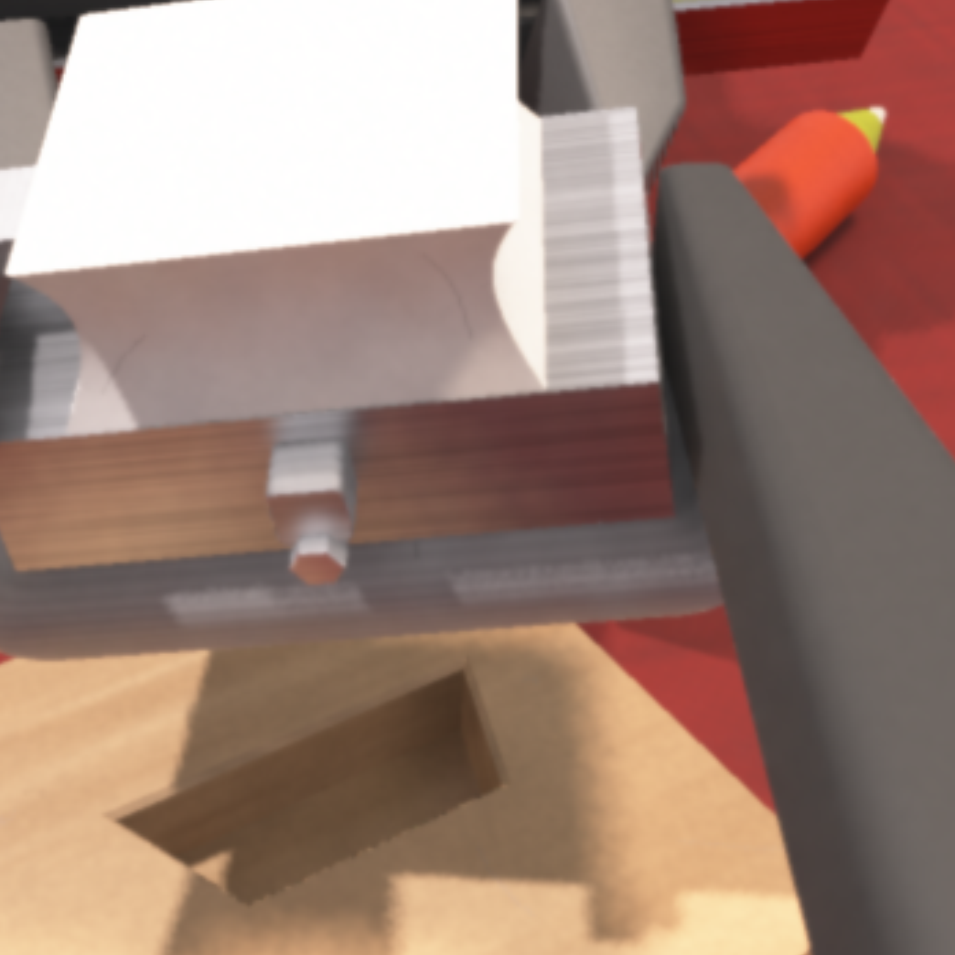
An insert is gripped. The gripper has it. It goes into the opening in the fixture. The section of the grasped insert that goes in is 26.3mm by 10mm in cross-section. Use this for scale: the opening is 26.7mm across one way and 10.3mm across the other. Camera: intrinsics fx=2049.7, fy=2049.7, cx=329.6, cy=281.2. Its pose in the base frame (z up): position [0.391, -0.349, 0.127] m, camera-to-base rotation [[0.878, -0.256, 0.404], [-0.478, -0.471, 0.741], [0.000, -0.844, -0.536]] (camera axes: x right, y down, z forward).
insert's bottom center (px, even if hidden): [395, 577]
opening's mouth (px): [336, 785]
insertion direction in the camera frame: [0.00, 0.84, 0.54]
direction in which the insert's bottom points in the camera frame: [0.19, 0.76, 0.62]
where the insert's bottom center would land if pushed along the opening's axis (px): [391, 733]
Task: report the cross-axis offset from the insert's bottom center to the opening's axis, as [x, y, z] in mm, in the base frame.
[-5.4, -2.3, 0.0]
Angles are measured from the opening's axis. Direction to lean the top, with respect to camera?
Away from the camera.
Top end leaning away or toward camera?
toward
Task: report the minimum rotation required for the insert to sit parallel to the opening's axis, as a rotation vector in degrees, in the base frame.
[-1, 13, 0]
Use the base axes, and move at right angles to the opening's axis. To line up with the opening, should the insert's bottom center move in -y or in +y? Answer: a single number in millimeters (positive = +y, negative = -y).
-2.3
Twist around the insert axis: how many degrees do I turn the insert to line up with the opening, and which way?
36°, counterclockwise
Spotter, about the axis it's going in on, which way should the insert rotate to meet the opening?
Counterclockwise
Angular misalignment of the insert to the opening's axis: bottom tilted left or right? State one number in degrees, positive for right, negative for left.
11
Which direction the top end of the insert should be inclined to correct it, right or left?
It should be inclined to the right.
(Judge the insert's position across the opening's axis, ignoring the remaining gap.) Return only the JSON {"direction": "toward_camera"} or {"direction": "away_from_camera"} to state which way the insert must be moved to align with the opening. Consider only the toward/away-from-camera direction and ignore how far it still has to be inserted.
{"direction": "toward_camera"}
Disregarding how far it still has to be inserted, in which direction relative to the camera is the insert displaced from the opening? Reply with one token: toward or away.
away
